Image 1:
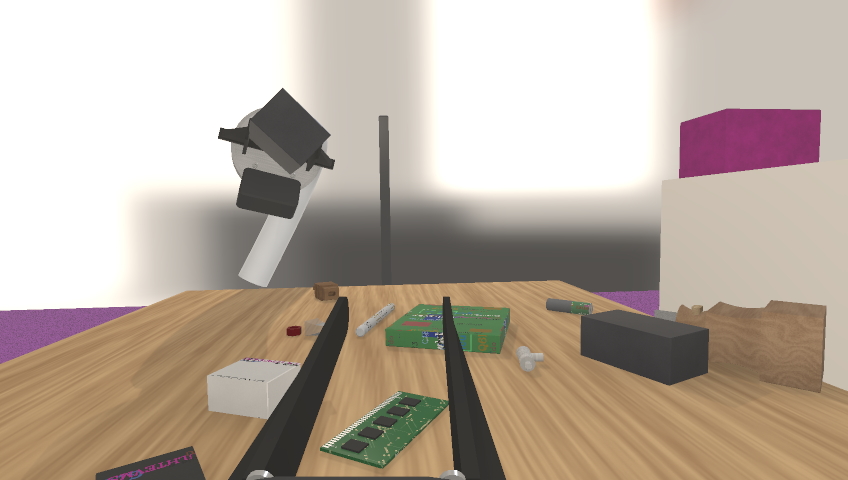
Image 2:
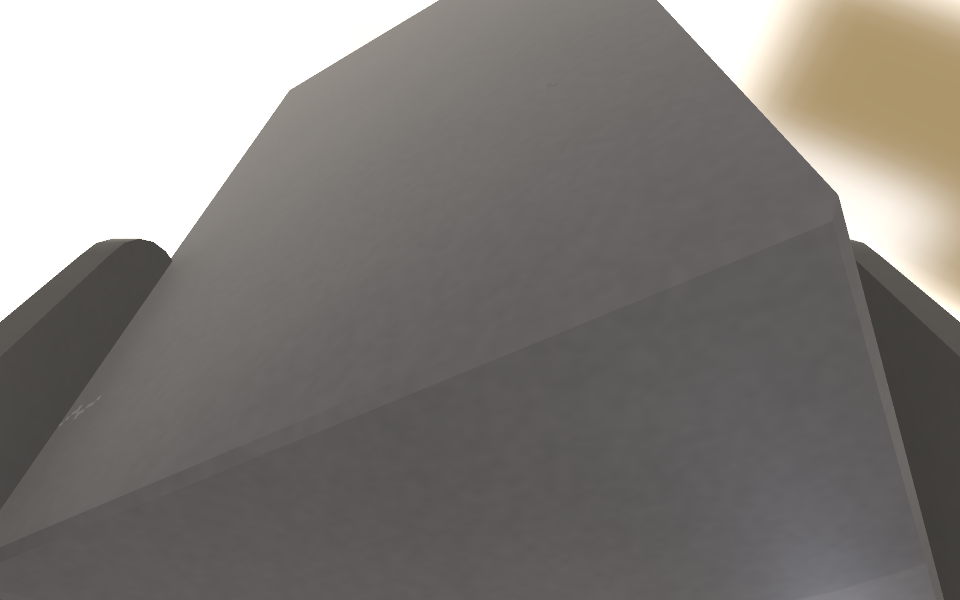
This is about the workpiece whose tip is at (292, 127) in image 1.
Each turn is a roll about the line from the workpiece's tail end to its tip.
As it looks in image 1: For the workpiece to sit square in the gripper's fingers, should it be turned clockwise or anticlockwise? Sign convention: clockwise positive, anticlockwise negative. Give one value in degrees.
-29
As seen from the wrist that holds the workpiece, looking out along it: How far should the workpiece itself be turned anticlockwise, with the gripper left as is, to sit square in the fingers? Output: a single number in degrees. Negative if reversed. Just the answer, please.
-29
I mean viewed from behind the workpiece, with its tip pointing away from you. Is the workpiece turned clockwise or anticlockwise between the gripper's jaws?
anticlockwise
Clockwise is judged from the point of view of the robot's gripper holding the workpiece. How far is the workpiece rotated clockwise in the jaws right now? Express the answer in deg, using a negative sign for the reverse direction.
-29
